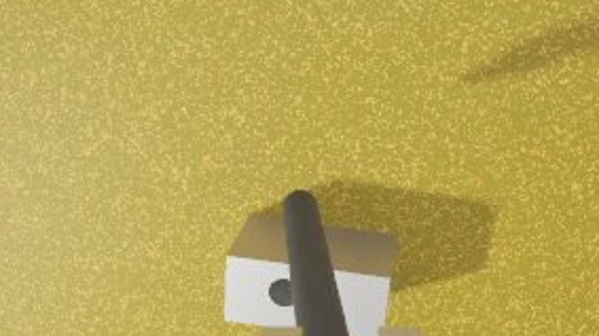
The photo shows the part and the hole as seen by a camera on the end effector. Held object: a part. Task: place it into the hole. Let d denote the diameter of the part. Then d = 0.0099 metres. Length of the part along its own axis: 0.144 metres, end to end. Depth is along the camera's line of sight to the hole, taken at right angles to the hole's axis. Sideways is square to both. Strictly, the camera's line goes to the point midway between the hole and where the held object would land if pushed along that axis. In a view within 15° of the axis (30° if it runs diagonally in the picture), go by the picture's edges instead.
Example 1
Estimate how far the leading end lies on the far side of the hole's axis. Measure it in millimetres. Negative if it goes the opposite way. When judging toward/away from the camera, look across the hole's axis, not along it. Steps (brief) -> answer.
Leading end at (297, 190), hole at (284, 292)
Gap along the axis ≈ 10.6 mm
Pushed straight in, it lands at (302, 177)
Its miss has a component of 113.7 px toward the camera
Scale that way ≈ 2.83 px/mm
Offset = 113.7 / 2.83 = 40.2 mm
Answer: -40.2
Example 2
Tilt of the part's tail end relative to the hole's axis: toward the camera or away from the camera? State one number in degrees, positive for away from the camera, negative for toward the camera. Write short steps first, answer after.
Leading end at (297, 190)
50 mm back along its center line: (307, 249)
If it were straight, that would be at (262, 266)
The difference has a component of 29.2 px toward the camera
At about 3.63 px/mm, that's 29.2 / 3.63 = 8.0 mm
Its tail end leans asin(8.0 / 50) = 9° that way, so its leading end points away from the camera
Answer: -9
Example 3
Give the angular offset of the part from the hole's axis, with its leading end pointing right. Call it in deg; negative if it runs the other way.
-10
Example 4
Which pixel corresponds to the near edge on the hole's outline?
(289, 280)
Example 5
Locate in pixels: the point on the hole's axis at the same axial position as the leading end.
(278, 308)
